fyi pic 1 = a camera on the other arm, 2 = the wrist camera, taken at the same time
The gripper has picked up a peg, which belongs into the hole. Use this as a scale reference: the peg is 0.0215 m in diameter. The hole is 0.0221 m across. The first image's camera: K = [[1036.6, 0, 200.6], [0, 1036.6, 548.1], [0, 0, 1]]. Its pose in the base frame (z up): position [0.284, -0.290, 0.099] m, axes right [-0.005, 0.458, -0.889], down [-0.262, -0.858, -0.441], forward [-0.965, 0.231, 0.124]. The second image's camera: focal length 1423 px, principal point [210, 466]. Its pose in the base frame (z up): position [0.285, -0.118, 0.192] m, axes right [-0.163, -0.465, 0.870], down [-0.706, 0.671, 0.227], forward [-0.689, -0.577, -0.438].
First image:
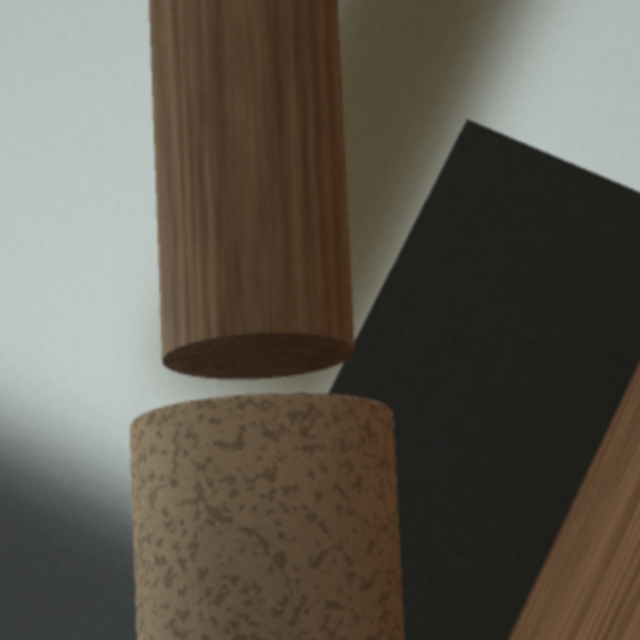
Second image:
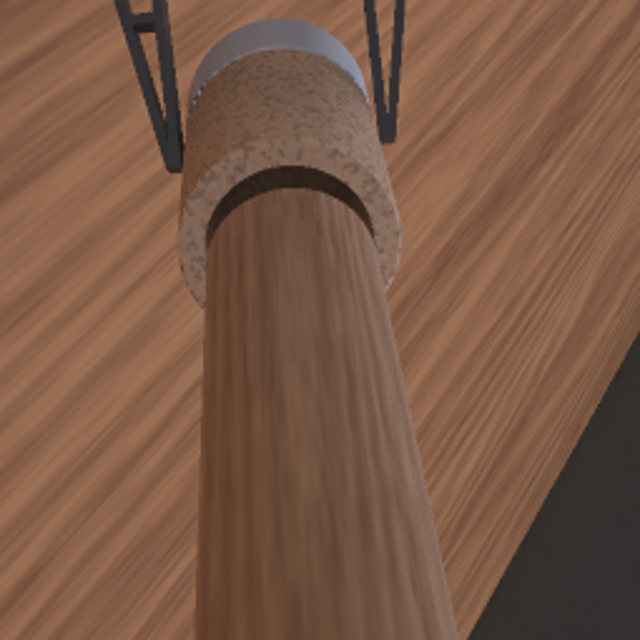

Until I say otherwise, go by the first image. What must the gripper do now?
It's lined up and straight, so guide it straight in.
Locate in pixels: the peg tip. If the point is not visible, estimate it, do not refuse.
[257, 358]
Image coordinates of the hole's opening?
[260, 419]
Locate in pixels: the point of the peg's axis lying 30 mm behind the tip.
[246, 97]
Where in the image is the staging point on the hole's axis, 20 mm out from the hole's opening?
[253, 243]
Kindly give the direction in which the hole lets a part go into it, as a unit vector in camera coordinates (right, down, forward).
[0.04, 1.00, -0.06]
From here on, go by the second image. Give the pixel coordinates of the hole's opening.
[289, 246]
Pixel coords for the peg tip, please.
[291, 269]
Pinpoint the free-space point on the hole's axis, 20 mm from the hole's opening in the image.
[295, 315]
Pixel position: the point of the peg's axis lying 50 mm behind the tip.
[310, 486]
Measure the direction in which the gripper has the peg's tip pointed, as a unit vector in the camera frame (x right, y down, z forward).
[0.01, -0.54, 0.84]
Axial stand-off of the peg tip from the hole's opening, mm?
6.9 mm
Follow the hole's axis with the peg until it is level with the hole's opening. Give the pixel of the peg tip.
[289, 246]
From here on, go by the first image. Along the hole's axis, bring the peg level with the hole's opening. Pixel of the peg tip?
[260, 419]
